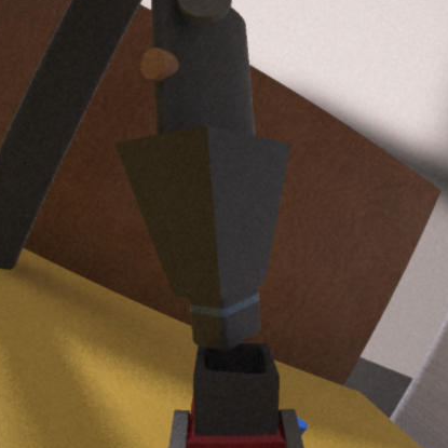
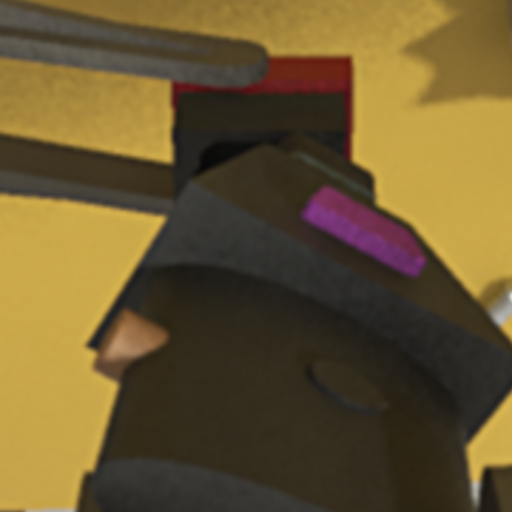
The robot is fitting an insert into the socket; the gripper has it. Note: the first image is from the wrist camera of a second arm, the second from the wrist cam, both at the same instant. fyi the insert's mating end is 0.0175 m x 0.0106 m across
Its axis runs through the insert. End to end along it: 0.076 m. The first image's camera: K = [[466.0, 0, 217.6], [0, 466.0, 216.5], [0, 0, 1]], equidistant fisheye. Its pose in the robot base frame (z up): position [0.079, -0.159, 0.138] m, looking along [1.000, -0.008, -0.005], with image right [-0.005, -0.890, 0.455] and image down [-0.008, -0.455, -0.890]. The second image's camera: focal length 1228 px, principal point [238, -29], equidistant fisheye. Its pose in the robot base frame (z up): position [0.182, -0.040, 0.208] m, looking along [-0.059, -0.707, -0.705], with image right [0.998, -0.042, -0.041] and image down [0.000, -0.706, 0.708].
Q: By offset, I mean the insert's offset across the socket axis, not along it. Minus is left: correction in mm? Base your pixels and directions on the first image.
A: 2 mm

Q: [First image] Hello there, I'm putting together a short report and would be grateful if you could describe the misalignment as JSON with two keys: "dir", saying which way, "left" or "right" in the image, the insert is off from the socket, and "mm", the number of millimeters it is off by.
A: {"dir": "left", "mm": 2}

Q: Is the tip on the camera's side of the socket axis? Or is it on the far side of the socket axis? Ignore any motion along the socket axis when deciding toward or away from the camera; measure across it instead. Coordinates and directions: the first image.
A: far side

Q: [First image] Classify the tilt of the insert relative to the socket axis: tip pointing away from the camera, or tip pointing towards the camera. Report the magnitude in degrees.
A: 1 degree away

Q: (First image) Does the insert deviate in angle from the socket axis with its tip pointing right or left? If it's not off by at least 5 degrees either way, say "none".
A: none

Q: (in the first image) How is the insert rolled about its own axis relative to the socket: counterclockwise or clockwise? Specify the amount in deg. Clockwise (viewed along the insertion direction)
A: 31 degrees clockwise

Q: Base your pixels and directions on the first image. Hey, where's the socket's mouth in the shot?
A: [234, 358]

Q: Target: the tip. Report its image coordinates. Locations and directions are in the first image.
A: [225, 338]

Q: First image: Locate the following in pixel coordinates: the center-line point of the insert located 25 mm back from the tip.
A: [218, 229]

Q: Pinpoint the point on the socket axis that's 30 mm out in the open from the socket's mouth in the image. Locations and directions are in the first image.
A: [235, 218]

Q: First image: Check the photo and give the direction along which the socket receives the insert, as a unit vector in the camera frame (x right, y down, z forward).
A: [0.00, 1.00, 0.01]

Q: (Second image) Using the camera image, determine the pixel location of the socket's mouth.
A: [258, 184]

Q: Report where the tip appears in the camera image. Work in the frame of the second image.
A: [316, 181]

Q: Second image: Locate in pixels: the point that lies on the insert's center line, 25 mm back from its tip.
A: [312, 269]

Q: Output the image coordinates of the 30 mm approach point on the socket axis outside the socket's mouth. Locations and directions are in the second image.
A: [247, 307]

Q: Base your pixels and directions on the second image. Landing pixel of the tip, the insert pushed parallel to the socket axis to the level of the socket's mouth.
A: [315, 173]

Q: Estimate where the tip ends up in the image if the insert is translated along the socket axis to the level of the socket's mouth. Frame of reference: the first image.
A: [225, 348]

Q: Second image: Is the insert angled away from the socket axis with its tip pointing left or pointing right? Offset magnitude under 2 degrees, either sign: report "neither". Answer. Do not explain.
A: neither
